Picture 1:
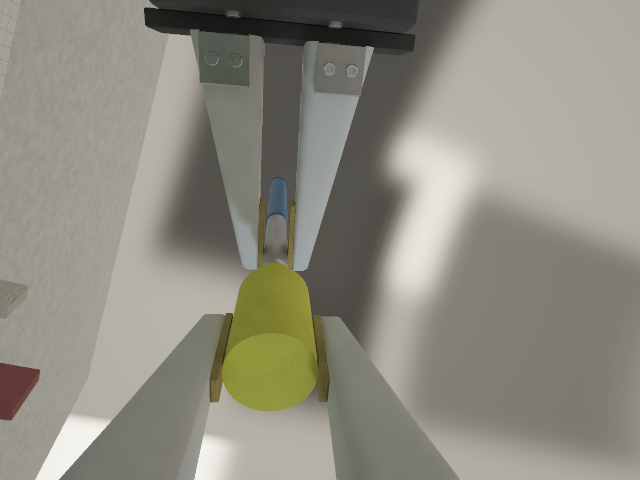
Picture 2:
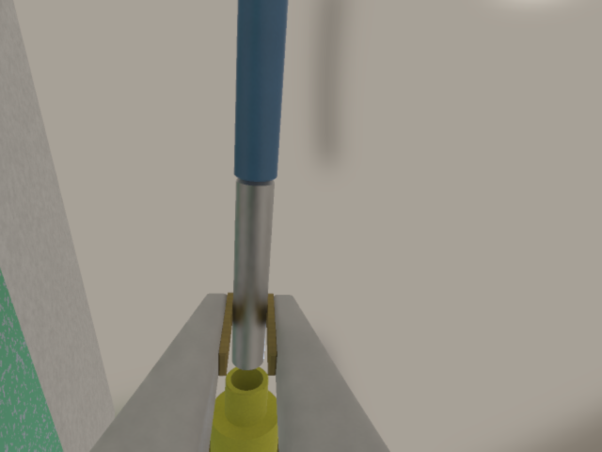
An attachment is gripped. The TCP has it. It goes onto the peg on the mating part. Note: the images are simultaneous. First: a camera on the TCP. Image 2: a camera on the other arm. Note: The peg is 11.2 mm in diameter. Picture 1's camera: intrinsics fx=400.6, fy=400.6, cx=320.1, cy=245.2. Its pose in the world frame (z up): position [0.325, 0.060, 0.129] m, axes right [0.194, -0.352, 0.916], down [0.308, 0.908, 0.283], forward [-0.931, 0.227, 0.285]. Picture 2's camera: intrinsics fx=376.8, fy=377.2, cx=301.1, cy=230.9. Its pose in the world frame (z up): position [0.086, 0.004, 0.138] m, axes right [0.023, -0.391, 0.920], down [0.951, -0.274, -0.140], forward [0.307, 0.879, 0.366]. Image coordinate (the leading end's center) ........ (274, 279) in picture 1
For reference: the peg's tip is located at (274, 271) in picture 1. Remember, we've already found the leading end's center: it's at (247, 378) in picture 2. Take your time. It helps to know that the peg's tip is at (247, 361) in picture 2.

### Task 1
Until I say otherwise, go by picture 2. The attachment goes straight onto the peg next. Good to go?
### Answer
Yes. It's lined up and straight, so guide it straight on.
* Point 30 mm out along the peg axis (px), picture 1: (273, 308)
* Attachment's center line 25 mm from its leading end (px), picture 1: (273, 312)
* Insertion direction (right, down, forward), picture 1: [-0.09, -0.36, 0.93]
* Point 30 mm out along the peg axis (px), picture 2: (245, 426)
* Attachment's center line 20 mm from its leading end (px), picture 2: (245, 420)
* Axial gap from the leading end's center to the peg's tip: 7.5 mm
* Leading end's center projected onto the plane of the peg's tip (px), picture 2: (247, 361)
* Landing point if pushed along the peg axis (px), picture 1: (274, 271)
